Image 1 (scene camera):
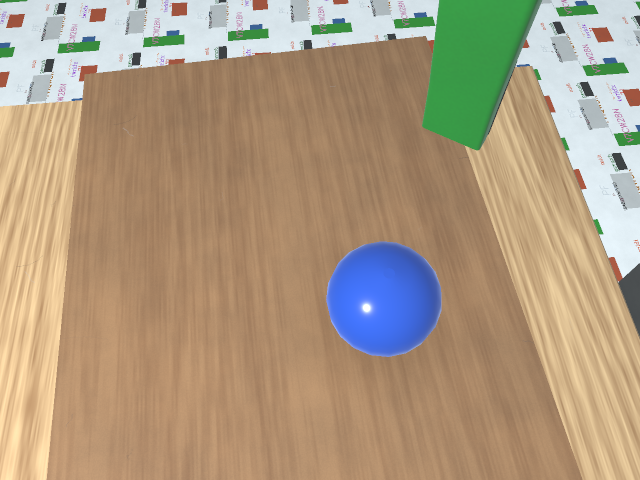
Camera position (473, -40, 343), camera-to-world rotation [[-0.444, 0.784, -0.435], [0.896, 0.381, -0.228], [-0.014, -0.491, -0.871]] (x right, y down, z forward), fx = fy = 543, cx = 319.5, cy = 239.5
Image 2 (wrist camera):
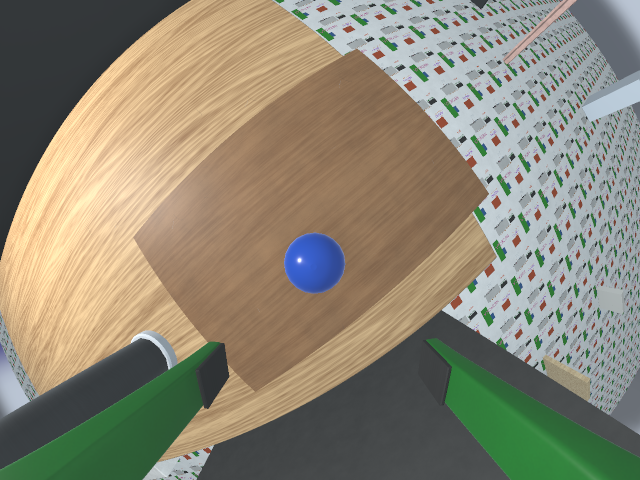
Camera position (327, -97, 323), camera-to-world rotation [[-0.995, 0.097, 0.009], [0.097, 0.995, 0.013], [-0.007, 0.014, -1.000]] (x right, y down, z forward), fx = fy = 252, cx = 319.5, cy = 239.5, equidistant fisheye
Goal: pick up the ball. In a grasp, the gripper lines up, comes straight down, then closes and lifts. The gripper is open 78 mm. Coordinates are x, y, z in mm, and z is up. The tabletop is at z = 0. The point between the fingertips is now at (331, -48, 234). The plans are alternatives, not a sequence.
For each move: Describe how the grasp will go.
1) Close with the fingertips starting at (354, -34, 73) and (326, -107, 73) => The fingers miss it, and close on air.
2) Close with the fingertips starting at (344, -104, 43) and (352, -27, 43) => It's held firmly, and lifts cleanly.
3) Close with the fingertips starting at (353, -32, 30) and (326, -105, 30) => It's held firmly, and lifts cleanly.
